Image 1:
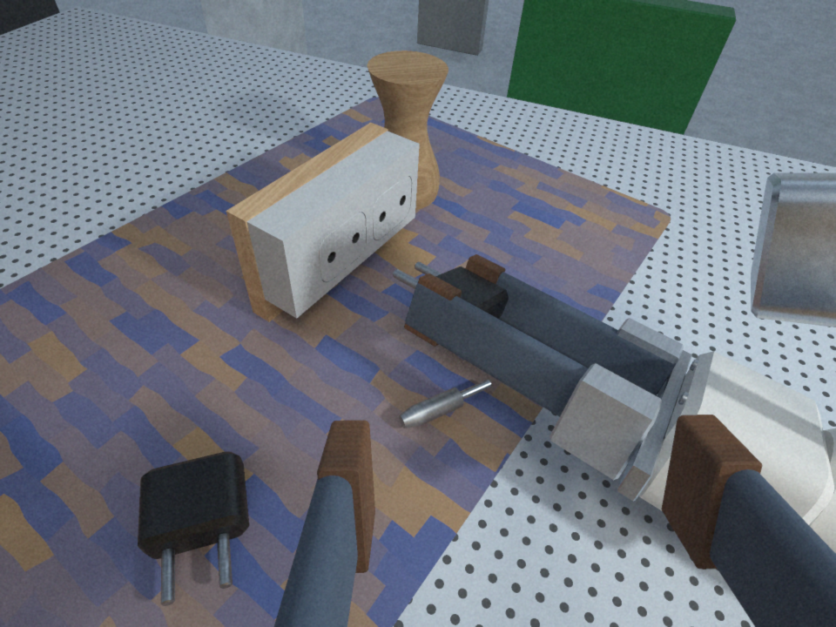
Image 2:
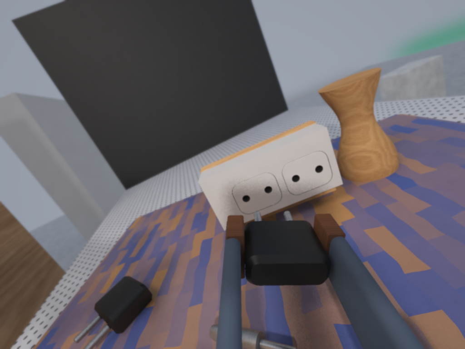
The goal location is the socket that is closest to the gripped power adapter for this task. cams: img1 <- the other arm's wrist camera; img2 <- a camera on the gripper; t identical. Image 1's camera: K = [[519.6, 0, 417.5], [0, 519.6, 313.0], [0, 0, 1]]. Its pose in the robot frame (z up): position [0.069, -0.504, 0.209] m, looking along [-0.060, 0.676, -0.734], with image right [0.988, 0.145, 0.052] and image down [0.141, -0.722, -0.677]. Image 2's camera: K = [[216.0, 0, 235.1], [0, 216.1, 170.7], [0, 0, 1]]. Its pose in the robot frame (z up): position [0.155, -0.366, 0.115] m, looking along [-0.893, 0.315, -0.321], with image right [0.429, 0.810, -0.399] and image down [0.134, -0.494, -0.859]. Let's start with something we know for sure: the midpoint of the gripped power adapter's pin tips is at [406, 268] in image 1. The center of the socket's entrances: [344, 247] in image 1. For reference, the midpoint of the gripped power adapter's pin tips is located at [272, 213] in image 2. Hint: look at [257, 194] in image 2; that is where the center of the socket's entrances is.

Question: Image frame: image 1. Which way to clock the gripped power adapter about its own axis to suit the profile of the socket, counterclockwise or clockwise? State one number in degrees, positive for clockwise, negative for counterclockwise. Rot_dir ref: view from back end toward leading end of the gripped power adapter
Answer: -22
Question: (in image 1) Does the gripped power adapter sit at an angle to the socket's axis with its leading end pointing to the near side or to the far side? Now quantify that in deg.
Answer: Far side, 2°
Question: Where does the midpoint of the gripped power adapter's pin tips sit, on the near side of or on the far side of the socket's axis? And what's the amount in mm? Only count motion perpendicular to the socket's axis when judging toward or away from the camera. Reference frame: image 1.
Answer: Far side, 4 mm
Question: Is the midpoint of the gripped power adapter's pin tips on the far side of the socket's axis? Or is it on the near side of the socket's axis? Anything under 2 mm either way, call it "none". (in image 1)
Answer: Far side
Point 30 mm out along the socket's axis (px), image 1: [391, 271]
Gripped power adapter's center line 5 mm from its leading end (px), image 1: [414, 273]
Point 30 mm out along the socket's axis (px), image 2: [262, 213]
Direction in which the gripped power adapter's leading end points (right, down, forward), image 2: [0.01, -0.35, 0.94]
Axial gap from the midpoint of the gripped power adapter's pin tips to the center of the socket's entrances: 34 mm
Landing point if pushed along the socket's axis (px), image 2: [263, 191]
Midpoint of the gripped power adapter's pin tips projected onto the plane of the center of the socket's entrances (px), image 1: [351, 241]
